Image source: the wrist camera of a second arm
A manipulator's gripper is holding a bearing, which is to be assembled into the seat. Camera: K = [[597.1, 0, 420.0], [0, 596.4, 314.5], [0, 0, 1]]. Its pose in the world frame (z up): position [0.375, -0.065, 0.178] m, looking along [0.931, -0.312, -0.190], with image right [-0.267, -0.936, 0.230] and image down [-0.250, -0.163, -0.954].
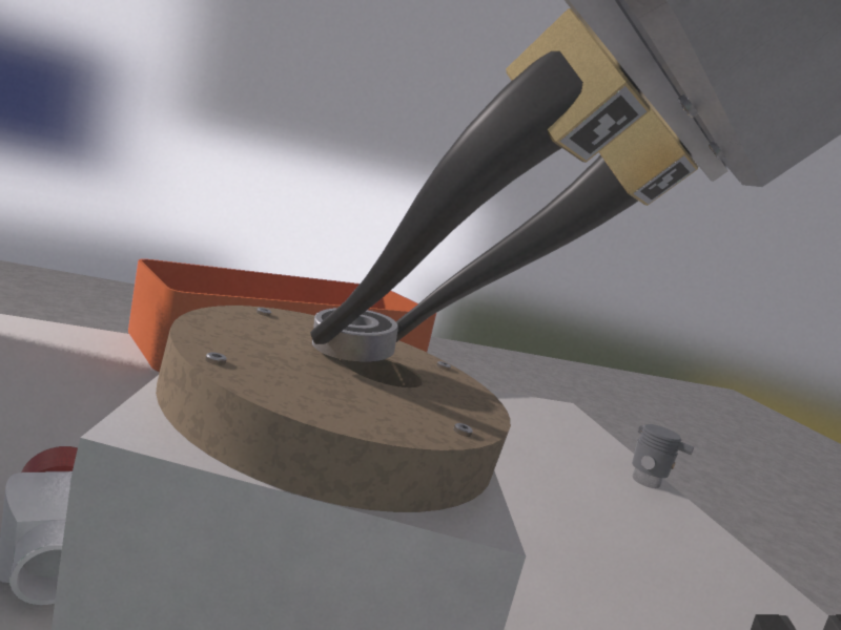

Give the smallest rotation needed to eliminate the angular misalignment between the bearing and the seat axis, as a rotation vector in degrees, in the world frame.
[11, 3, 0]

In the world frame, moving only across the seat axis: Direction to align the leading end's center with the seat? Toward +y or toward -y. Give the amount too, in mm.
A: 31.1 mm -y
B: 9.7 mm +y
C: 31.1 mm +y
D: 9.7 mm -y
D

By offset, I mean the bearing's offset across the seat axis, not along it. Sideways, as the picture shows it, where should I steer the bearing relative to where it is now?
Further right

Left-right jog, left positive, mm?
-10.7 mm

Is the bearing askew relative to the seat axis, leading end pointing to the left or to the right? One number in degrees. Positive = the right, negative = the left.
9

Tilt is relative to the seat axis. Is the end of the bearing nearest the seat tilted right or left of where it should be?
right

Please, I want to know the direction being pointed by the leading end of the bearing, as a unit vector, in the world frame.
[0.07, -0.11, -0.99]

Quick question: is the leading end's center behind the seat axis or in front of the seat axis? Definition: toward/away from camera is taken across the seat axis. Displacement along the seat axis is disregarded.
Behind

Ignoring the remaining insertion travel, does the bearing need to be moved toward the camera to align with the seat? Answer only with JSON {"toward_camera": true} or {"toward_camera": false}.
{"toward_camera": true}

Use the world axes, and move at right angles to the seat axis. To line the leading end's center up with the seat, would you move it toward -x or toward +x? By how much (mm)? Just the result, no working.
-x, 5.1 mm

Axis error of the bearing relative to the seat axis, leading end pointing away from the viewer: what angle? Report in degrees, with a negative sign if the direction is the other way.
6

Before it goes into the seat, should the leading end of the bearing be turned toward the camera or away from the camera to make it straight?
toward

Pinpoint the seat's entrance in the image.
(381, 369)

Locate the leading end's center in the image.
(353, 345)

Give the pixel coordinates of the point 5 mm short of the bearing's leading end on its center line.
(355, 331)

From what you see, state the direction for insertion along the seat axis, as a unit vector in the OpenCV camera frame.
[-0.31, 0.93, 0.18]

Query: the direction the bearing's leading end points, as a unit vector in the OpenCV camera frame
[-0.15, 0.95, 0.28]

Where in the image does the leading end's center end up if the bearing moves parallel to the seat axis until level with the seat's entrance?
(350, 357)

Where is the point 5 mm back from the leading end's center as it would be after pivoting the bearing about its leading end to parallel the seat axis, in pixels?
(358, 331)
